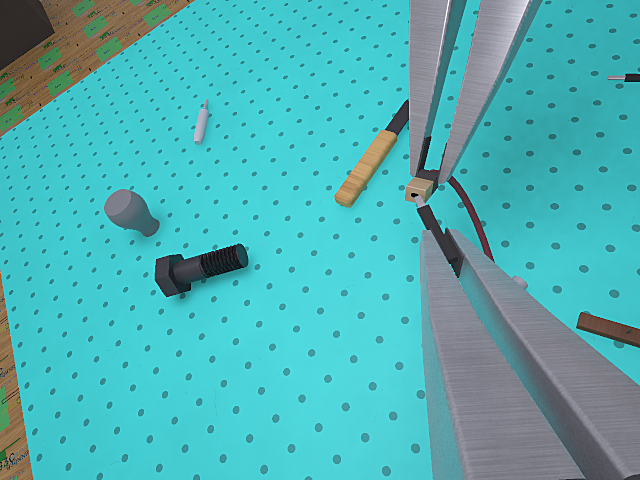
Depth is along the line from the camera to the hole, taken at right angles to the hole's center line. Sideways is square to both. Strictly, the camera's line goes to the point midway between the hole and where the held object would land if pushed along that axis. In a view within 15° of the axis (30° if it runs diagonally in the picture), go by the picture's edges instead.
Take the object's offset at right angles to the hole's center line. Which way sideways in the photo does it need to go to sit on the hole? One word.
left

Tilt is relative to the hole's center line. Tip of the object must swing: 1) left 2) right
2

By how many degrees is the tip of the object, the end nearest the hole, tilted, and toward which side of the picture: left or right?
30° to the left

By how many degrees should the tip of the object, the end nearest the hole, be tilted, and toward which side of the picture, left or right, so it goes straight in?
30° to the right
